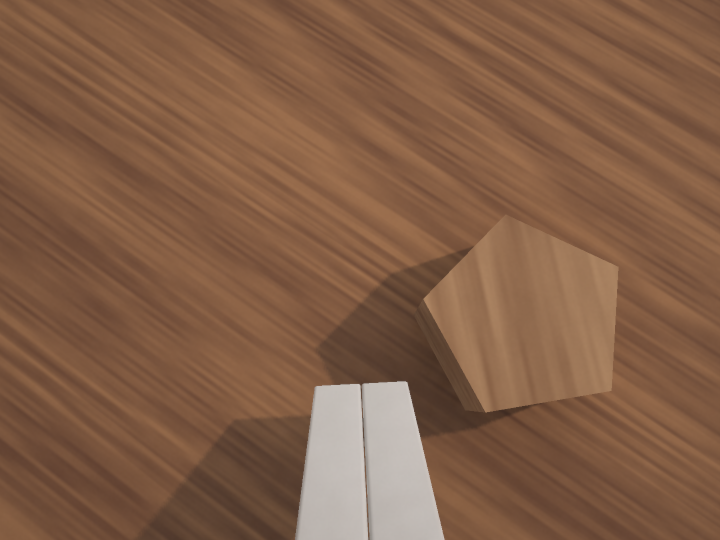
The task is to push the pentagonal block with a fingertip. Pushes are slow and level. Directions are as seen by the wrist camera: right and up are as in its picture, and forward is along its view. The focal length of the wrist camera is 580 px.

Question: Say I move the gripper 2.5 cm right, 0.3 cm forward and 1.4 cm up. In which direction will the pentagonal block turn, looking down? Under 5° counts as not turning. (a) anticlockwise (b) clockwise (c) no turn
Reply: c
